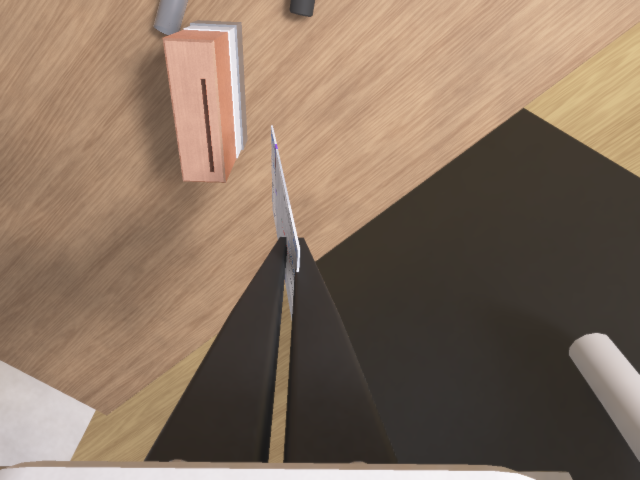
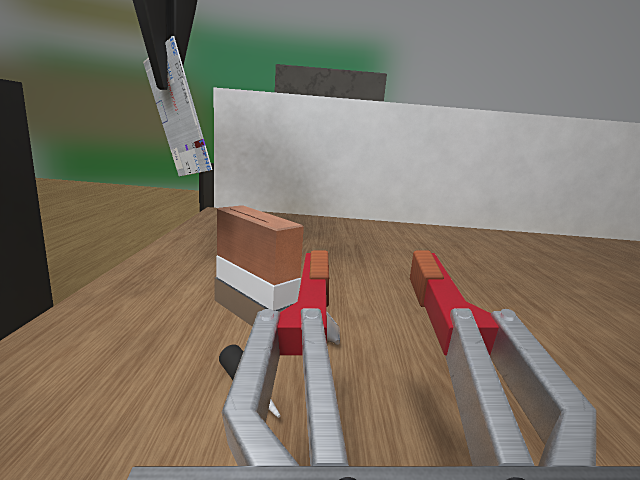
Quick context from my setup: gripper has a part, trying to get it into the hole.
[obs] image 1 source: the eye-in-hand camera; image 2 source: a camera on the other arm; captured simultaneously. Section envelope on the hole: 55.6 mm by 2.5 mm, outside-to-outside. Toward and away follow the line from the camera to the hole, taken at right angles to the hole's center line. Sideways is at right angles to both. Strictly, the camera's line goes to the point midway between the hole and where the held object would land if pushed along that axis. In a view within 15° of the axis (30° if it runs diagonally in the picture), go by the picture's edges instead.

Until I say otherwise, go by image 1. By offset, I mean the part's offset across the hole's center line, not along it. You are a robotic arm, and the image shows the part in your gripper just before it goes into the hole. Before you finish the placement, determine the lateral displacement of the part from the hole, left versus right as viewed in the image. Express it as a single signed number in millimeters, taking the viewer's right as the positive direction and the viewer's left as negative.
+42 mm

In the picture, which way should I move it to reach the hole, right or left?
left

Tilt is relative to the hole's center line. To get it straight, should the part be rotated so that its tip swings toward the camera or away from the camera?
Away from the camera

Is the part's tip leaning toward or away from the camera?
It's leaning toward the camera.

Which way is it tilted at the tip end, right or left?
left

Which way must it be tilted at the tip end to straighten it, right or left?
right
